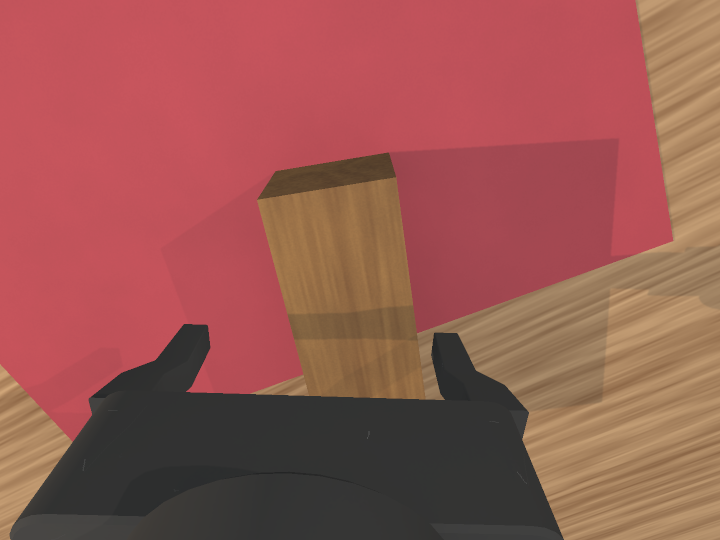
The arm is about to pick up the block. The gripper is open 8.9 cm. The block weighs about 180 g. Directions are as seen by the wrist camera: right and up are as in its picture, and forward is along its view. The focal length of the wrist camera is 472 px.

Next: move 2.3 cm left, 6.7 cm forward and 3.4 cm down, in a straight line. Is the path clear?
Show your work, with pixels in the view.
Path of the gripper's tip: (321, 340) to (289, 384)
Height above the table: 4.8 cm to 0.2 cm
After 1.2 cm, a finger hits the block at (420, 364).
Answer: No.
